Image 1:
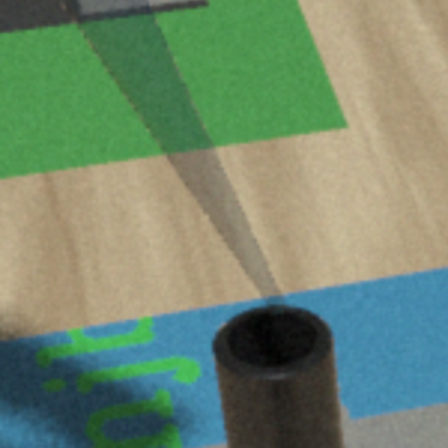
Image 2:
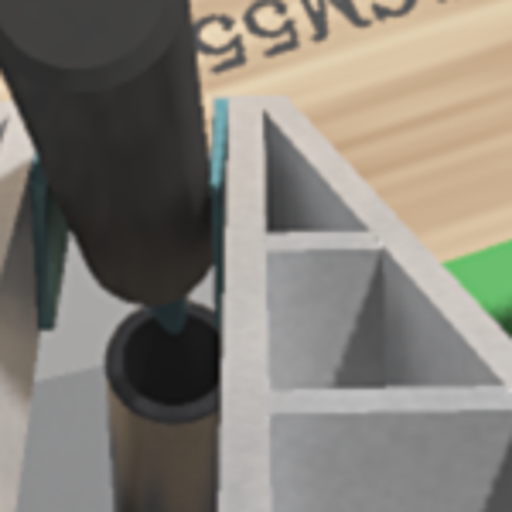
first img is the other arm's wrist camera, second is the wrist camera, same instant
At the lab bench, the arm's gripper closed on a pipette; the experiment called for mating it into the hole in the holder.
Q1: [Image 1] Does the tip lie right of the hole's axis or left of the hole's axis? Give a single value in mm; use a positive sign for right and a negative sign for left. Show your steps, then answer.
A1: Tip at [280, 309], hole at [272, 339]
Gap along the axis ≈ 4.3 mm
Pushed straight in, it lands at [283, 339]
Its miss has a component of 10.7 px right
Scale that way ≈ 8.83 px/mm
Offset = 10.7 / 8.83 = 1.2 mm
So: 1.2

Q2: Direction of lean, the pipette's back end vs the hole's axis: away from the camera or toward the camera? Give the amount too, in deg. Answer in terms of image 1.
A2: 8° away

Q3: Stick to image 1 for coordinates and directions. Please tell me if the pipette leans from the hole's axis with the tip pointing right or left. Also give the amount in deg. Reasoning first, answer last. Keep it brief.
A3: Tip at [280, 309]
30 mm back along its center line: [151, 81]
If it were straight, that would be at [251, 73]
The difference has a component of 101.6 px left
At about 9.88 px/mm, that's 101.6 / 9.88 = 10.3 mm
Its back end leans asin(10.3 / 30) = 20° that way, so its tip points right
So: 20° right
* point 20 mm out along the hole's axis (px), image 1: [254, 191]
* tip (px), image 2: [174, 324]
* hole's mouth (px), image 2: [174, 358]
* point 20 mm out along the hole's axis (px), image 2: [172, 250]
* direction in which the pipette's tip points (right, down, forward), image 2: [0.03, 0.34, 0.94]
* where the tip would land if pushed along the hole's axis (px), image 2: [175, 346]

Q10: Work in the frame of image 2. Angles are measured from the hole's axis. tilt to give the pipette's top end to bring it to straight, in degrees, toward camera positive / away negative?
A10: -21°

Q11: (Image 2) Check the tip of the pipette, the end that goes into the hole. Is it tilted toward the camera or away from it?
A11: Away from it
